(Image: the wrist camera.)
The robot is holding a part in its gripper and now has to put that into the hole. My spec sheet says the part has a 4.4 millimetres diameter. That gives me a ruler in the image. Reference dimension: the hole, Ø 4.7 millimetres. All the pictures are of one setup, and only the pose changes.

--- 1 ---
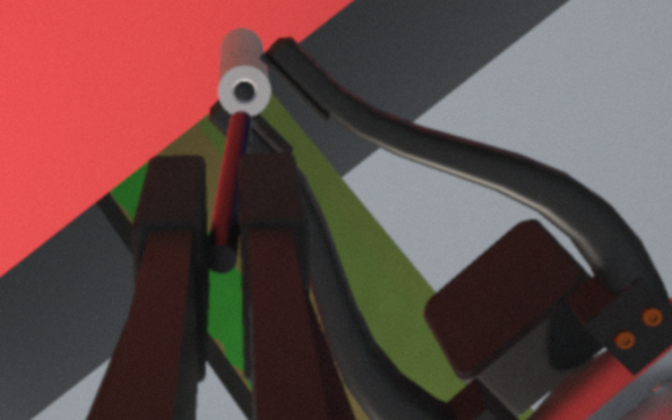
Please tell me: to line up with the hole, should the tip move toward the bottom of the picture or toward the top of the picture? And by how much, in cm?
0.1 cm up

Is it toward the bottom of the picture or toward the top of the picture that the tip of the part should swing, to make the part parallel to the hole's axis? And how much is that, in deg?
3° down

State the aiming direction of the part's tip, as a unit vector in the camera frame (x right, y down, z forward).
[0.06, -0.34, 0.94]

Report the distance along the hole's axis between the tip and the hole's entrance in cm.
Hard to tell from nearly end-on: probably 0.9 to 3.1 cm. A side view would settle it.

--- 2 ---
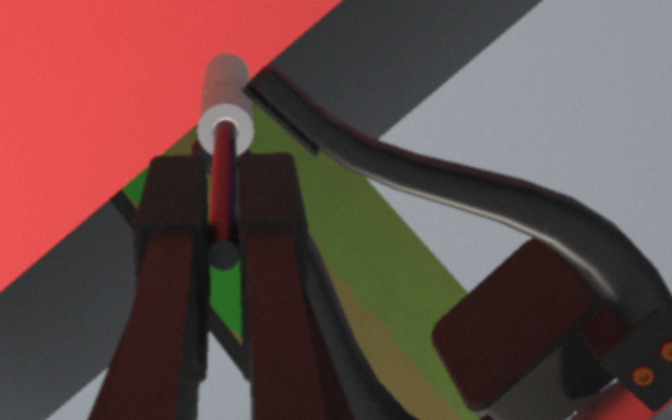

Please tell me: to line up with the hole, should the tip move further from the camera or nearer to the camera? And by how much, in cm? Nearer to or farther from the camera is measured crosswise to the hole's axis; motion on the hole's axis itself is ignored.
0.2 cm further

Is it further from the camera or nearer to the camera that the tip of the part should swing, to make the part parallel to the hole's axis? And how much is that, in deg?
0°

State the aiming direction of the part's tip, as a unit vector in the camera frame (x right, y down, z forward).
[0.00, -0.30, 0.95]

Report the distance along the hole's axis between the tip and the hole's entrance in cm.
0.7 cm

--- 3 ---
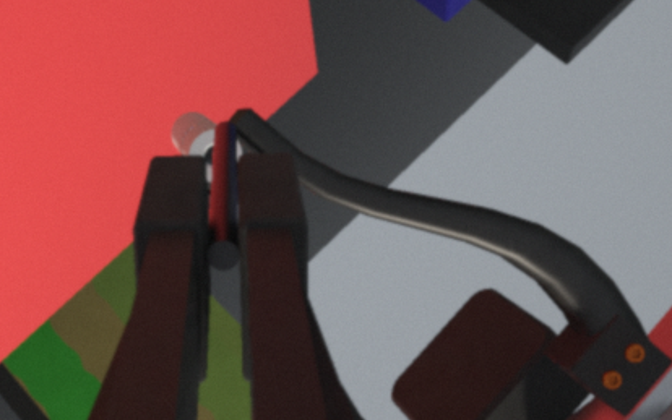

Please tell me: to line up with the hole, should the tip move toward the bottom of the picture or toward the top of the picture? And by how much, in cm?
0.7 cm down

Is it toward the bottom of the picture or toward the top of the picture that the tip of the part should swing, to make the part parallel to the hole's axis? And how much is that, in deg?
10° down

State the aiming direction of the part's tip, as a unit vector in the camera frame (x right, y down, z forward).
[0.00, -0.30, 0.95]

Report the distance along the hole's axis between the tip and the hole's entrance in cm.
Hard to tell from nearly end-on: probably 0.3 to 2.6 cm. A side view would settle it.

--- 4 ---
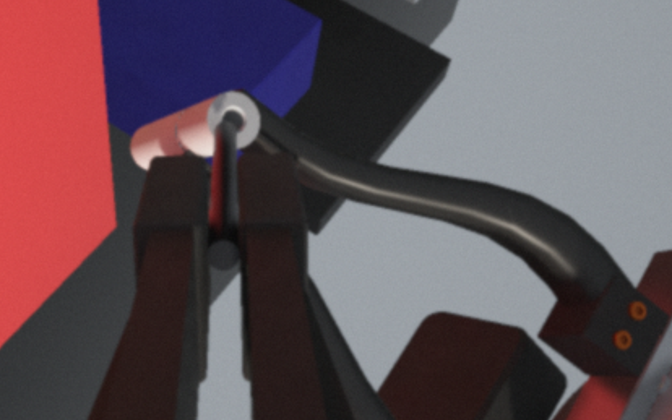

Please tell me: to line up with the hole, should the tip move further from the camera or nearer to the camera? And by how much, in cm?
0.4 cm further

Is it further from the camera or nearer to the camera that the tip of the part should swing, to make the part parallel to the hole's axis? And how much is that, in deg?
29° nearer

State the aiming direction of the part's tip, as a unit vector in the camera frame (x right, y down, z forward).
[0.00, -0.30, 0.95]

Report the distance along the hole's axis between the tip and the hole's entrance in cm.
0.2 cm

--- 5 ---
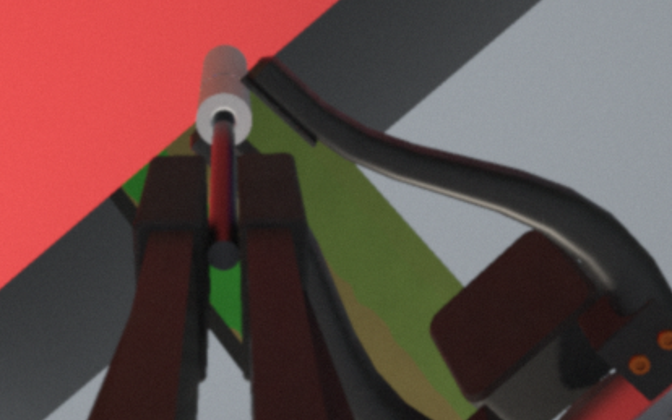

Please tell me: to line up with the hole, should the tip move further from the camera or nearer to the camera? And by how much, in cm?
0.0 cm

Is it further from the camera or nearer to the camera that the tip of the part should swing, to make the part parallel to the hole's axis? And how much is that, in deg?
0°

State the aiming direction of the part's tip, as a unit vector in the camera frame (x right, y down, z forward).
[0.00, -0.30, 0.95]

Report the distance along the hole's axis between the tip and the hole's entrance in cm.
0.8 cm

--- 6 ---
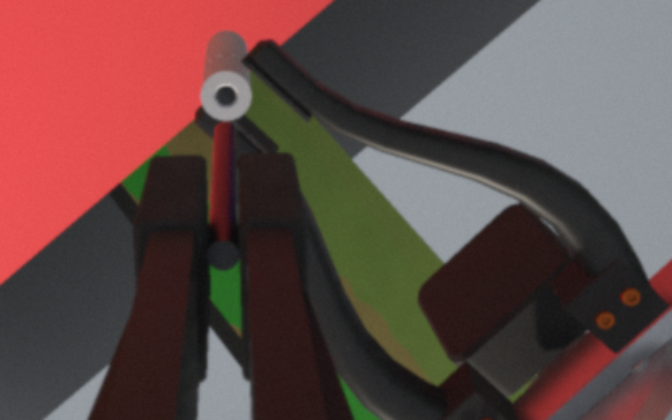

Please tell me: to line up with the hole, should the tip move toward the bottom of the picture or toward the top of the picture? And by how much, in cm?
0.0 cm

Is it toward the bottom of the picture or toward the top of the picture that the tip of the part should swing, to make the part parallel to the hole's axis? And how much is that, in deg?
0°

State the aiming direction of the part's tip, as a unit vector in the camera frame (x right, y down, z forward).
[0.00, -0.30, 0.95]

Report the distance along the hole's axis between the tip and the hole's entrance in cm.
Hard to tell from nearly end-on: probably 1.5 to 3.9 cm. A side view would settle it.

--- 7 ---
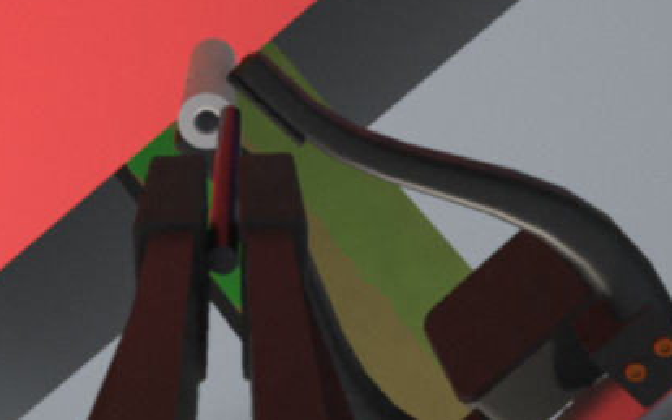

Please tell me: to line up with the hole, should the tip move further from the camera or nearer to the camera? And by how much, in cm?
0.2 cm further

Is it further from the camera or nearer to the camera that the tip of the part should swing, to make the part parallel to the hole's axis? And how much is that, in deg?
2° further

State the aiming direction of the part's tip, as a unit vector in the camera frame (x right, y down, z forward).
[0.02, -0.37, 0.93]

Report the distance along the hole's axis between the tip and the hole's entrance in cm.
0.2 cm
